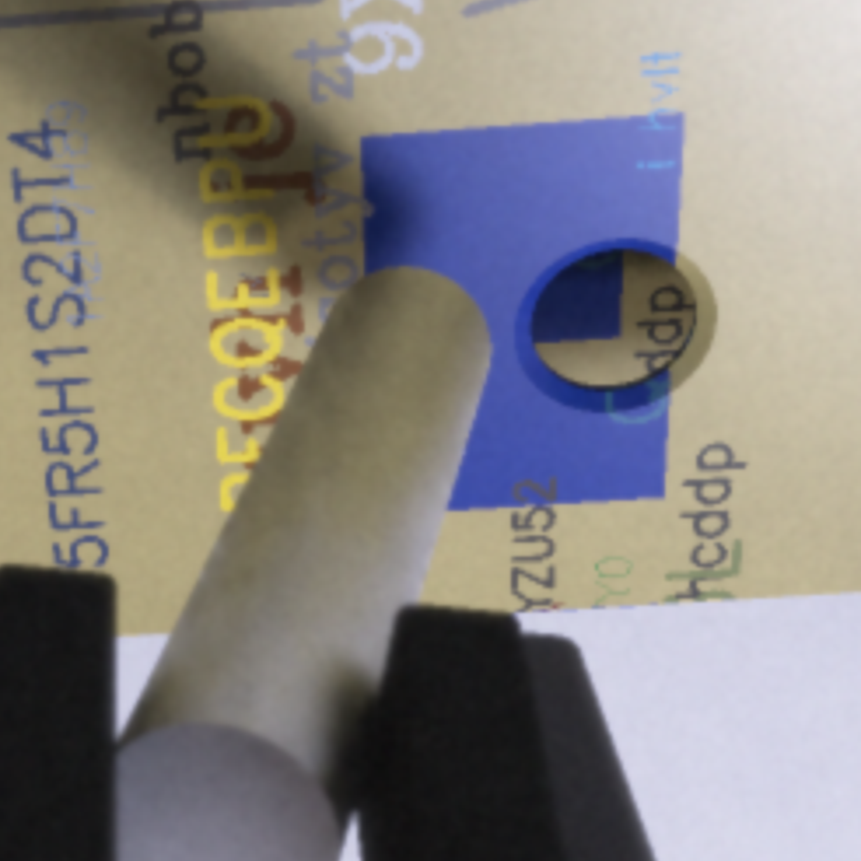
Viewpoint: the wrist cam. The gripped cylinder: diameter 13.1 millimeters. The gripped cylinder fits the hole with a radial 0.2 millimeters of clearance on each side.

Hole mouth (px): x=615, y=327
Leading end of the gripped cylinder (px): x=405, y=348
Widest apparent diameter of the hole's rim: 169 px
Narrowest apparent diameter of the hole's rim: 139 px
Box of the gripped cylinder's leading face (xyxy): [322, 267, 490, 428]
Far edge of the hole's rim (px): x=628, y=395
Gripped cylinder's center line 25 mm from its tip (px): x=361, y=459
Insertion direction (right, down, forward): [0.03, -0.61, 0.79]
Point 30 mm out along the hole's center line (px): x=673, y=539

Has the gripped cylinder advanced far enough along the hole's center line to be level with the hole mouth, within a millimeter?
No
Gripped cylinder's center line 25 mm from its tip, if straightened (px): x=434, y=534
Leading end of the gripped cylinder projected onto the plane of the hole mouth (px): x=395, y=278

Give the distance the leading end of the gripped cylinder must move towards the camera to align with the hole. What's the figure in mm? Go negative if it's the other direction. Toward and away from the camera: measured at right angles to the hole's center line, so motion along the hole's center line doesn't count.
-9.2

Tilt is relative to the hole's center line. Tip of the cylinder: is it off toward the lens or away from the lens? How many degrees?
Away from the lens, 15.5°

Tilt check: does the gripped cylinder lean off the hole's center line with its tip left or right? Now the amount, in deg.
8.4° right
